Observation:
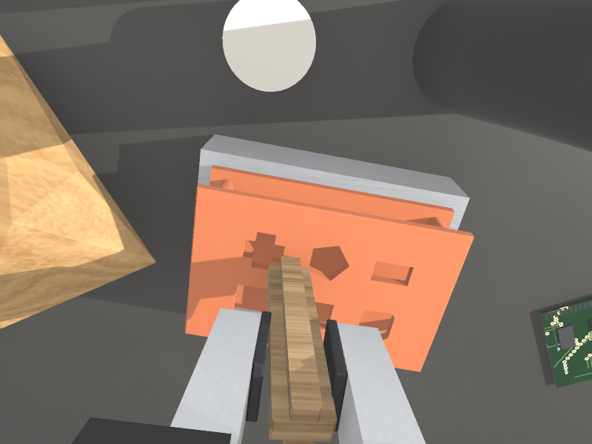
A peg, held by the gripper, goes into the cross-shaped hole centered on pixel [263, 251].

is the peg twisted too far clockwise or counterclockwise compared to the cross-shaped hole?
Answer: counterclockwise
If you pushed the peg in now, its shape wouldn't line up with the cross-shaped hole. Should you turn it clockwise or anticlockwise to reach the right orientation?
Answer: Turn it clockwise.
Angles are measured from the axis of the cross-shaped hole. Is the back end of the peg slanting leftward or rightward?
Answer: It slants rightward.
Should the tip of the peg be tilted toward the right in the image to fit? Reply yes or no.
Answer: yes
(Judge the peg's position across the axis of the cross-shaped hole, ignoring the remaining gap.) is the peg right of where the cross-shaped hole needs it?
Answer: yes
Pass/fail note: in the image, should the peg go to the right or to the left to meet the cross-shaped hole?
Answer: To the left
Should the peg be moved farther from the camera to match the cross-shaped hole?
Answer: No
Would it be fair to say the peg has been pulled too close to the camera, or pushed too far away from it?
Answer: pushed
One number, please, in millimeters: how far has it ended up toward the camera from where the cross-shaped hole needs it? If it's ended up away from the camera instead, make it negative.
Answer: -5.1 mm
